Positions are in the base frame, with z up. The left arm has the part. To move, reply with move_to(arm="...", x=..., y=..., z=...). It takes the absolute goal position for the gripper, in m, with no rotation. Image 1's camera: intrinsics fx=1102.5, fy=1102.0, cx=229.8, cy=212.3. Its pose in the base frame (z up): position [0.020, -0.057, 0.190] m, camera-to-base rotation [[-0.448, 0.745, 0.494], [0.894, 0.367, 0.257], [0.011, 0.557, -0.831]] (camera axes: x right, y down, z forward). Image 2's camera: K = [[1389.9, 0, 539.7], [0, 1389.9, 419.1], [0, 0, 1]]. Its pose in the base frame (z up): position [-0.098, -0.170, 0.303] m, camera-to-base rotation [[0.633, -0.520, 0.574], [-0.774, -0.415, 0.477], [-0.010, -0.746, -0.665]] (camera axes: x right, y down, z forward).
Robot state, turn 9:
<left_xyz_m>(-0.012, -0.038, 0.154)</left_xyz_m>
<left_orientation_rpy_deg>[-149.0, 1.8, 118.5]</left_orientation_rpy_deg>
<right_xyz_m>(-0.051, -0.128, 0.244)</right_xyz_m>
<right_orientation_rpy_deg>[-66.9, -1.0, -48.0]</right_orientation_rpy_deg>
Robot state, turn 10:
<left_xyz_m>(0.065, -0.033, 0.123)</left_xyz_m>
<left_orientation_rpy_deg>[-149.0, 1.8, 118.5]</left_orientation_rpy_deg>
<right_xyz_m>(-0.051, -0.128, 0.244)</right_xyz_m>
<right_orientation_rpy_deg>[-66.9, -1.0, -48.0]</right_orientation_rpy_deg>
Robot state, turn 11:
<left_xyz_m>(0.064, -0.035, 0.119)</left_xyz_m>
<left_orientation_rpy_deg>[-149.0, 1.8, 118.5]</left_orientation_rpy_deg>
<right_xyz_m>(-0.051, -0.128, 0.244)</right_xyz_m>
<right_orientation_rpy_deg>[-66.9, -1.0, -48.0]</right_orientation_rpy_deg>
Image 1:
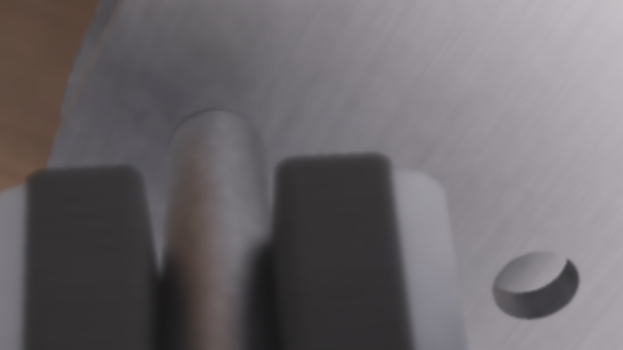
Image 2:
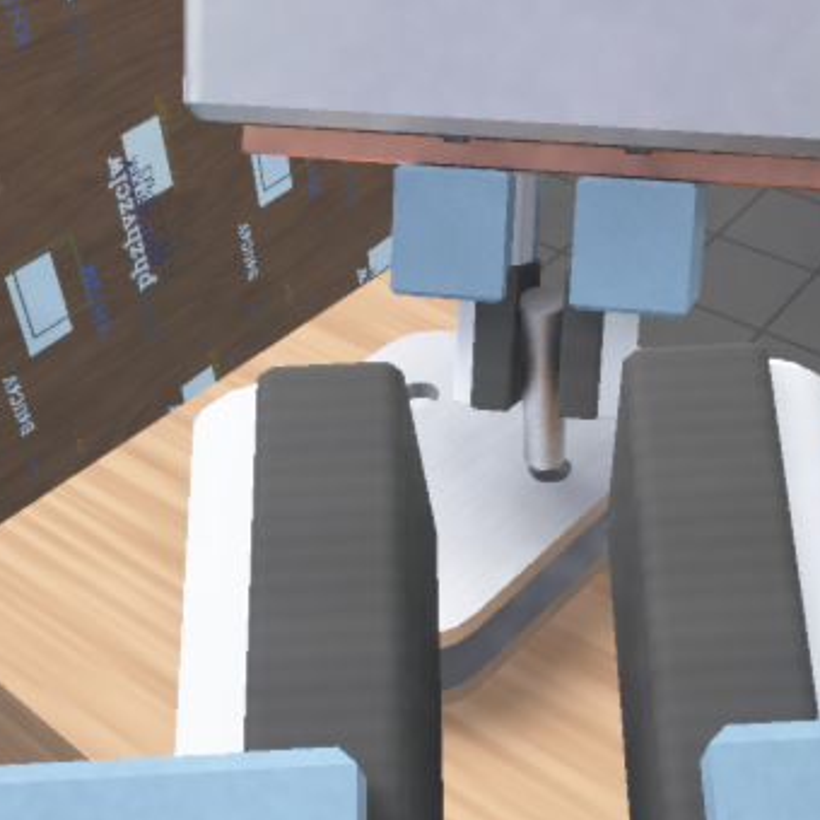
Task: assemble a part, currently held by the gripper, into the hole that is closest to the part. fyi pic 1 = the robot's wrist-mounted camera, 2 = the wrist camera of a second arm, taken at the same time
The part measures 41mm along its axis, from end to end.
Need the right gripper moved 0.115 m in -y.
move_to(arm="right", x=-0.051, y=-0.243, z=0.244)
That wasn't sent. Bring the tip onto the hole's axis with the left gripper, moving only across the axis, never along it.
move_to(arm="left", x=0.068, y=-0.033, z=0.119)
